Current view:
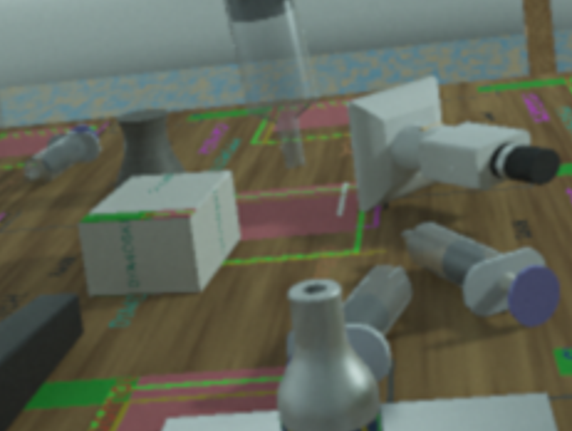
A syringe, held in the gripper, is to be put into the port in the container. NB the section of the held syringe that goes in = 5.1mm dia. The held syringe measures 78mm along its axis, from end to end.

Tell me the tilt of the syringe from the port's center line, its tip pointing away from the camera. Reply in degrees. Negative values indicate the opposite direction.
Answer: -18

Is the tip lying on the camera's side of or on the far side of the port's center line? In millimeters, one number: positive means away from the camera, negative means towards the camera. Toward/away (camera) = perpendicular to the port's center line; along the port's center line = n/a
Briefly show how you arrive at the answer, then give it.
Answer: Tip at [296, 166], port at [314, 289]
Gap along the axis ≈ 27.9 mm
Pushed straight in, it lands at [311, 286]
Its miss has a component of 2.9 px away from the camera
Scale that way ≈ 1.69 px/mm
Offset = 2.9 / 1.69 = 1.7 mm
=> +1.7

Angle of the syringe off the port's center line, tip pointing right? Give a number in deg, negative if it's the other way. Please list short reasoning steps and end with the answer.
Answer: Tip at [296, 166]
30 mm back along its center line: [267, 36]
If it were straight, that would be at [279, 34]
The difference has a component of 12.2 px left
At about 4.49 px/mm, that's 12.2 / 4.49 = 2.7 mm
Its tail end leans asin(2.7 / 30) = 5° that way, so its tip points right
=> +5

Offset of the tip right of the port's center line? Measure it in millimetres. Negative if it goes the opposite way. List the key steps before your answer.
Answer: Tip at [296, 166], port at [314, 289]
Gap along the axis ≈ 27.9 mm
Pushed straight in, it lands at [311, 286]
Its miss has a component of 2.4 px left
Scale that way ≈ 4.46 px/mm
Offset = 2.4 / 4.46 = 0.5 mm
=> -0.5
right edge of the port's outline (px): [326, 287]
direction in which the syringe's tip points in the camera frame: [0.22, 0.96, -0.19]
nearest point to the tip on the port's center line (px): [298, 168]
